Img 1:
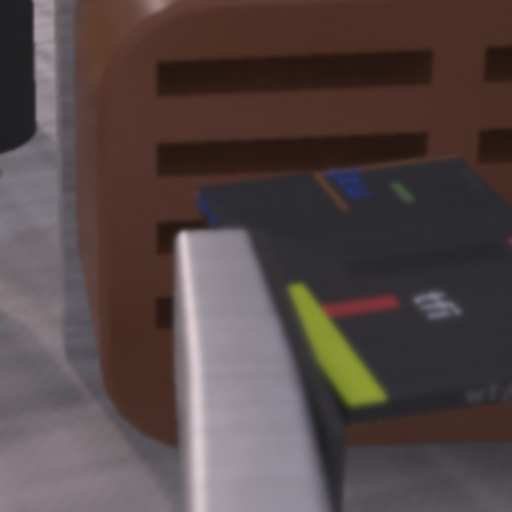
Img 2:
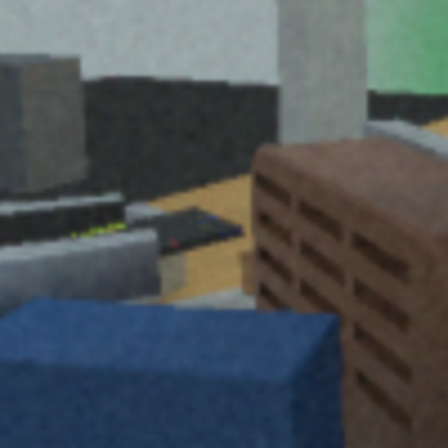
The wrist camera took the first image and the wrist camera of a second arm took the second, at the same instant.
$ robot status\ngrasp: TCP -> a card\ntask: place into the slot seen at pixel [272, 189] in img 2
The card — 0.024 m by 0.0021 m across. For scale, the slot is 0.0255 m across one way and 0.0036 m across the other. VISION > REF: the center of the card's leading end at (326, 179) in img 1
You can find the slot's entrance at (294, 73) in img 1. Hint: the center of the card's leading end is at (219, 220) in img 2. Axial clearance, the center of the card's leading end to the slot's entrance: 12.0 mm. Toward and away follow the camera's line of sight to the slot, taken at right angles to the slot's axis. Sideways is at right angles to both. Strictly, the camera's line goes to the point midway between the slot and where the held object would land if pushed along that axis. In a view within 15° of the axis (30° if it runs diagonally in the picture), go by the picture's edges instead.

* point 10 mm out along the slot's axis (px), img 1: (316, 113)
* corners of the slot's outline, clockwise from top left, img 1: (156, 61), (433, 49), (431, 85), (156, 97)
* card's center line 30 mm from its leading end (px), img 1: (493, 375)
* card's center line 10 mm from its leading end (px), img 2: (175, 231)
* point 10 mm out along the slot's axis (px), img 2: (226, 193)
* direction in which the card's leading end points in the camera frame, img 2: [0.87, -0.18, 0.46]
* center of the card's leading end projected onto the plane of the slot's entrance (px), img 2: (274, 214)
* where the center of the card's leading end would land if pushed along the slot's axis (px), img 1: (298, 127)
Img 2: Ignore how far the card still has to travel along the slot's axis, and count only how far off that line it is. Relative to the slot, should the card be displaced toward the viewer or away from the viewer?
Toward the viewer
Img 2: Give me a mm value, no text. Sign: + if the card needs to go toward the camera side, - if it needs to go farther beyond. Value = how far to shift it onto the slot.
0.6
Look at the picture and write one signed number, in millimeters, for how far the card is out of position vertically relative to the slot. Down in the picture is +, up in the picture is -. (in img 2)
+5.4 mm
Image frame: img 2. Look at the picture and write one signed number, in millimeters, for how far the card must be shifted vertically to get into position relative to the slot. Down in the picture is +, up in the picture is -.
-5.4 mm
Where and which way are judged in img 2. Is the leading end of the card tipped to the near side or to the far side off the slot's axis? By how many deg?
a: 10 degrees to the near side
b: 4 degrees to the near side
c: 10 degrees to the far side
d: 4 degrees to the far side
c
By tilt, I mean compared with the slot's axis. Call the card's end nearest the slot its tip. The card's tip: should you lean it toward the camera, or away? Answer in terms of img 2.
toward
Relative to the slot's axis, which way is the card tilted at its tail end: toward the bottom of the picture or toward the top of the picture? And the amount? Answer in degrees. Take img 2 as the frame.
down, 8 degrees
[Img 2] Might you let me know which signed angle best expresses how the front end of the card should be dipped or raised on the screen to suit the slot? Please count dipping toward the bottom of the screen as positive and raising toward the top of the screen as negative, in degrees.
+8°
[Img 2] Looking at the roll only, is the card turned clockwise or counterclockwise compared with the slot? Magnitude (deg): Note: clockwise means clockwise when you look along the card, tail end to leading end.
0 degrees
